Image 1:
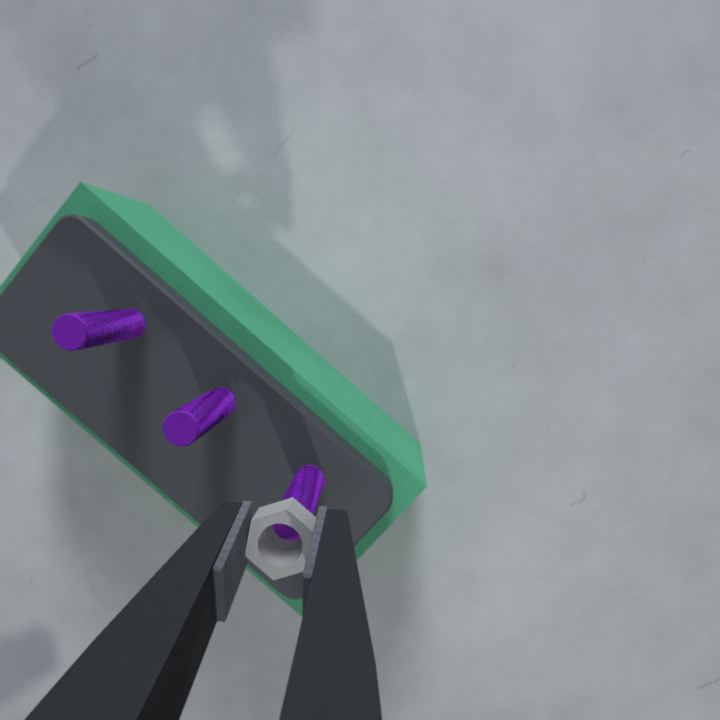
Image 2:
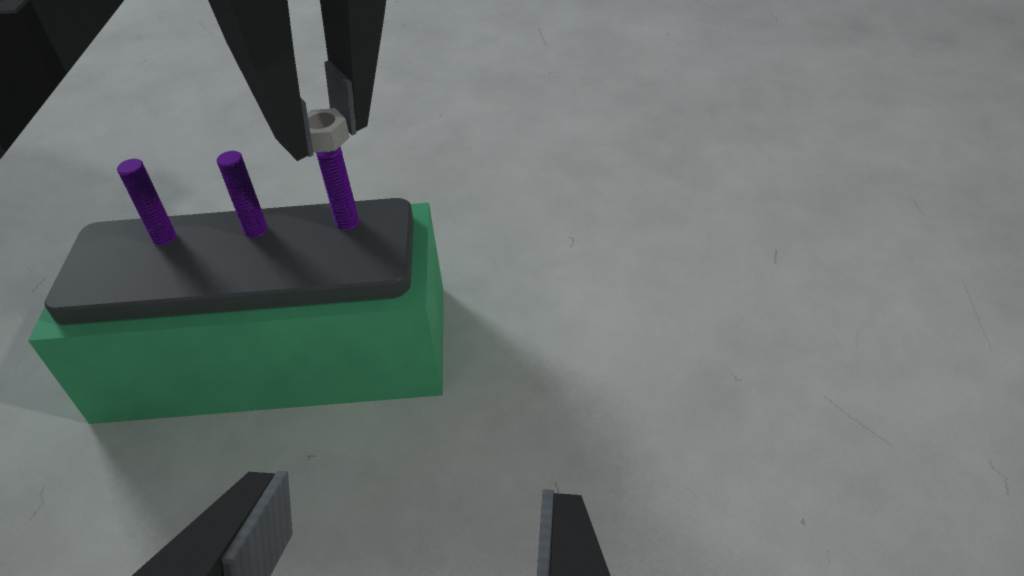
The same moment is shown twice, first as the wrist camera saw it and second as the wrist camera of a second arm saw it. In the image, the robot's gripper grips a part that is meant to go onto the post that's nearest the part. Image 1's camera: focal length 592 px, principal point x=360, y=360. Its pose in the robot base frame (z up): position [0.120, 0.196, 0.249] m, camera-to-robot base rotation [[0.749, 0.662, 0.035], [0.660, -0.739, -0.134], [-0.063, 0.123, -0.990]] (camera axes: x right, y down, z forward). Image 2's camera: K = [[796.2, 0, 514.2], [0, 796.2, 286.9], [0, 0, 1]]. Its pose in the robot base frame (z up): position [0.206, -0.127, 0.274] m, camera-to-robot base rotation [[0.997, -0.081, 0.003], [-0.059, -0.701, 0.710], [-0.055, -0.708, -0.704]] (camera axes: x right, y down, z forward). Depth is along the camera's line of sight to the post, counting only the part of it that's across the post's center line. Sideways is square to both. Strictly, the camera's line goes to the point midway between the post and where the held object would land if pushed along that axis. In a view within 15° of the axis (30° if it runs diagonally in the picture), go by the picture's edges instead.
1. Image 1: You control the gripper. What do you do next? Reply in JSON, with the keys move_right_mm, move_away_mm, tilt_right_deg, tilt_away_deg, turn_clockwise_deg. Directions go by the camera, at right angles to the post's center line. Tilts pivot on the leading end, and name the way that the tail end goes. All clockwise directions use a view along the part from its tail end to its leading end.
{"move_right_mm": 0.0, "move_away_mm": 0.0, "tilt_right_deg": 0, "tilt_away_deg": 0, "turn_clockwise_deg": 0}

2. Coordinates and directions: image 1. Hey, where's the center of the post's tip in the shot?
x=289, y=524

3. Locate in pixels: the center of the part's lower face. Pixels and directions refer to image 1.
x=286, y=530

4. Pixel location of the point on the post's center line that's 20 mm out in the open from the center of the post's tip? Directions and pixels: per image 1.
x=274, y=558

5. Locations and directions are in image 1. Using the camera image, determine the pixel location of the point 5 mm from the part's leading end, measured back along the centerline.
x=282, y=539

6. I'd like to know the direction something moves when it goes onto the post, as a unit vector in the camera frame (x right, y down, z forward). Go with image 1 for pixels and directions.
[0.06, -0.12, 0.99]

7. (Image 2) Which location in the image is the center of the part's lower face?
x=325, y=139

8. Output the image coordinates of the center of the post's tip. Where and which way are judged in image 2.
x=328, y=149

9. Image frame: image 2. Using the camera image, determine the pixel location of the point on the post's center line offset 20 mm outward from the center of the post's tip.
x=316, y=104

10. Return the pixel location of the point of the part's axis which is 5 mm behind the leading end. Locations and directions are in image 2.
x=322, y=128

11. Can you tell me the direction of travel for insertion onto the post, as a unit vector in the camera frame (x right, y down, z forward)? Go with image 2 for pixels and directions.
[0.06, 0.71, 0.70]

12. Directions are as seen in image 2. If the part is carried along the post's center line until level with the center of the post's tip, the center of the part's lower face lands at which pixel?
x=328, y=149

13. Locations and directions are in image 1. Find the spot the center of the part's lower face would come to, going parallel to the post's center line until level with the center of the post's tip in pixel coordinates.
x=289, y=524

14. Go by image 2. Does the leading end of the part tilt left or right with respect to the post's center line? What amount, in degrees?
0°
